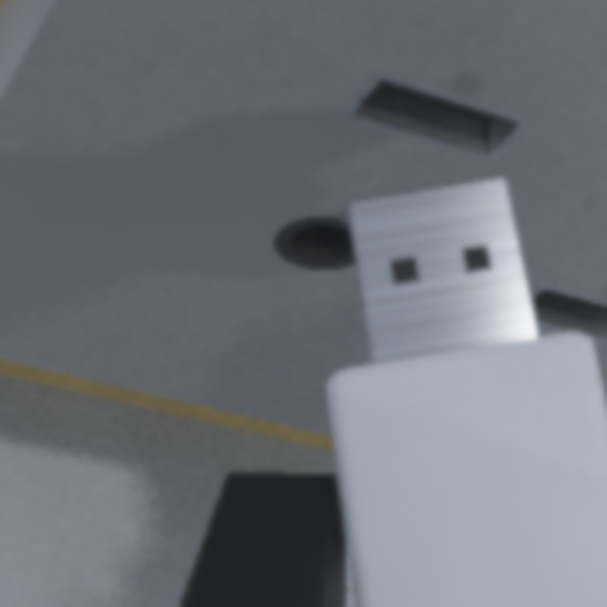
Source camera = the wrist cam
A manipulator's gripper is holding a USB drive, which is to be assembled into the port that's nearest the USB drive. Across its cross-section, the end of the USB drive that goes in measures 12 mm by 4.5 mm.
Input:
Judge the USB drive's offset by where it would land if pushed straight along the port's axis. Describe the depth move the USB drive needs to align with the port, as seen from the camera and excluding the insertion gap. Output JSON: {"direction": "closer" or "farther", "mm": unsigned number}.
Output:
{"direction": "farther", "mm": 1.9}
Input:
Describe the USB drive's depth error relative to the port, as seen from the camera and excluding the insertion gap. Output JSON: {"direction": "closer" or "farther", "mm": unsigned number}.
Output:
{"direction": "closer", "mm": 1.9}
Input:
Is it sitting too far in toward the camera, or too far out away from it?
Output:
Too far in toward the camera
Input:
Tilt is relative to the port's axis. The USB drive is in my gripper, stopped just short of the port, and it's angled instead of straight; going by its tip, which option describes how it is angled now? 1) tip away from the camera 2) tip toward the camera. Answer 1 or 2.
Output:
2
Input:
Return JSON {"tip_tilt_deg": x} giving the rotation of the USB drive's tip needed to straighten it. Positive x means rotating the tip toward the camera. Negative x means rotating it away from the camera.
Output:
{"tip_tilt_deg": -19}
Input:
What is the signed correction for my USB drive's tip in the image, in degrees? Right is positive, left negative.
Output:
8°
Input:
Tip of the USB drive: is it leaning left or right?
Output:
Left.
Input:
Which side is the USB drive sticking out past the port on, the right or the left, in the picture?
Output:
left
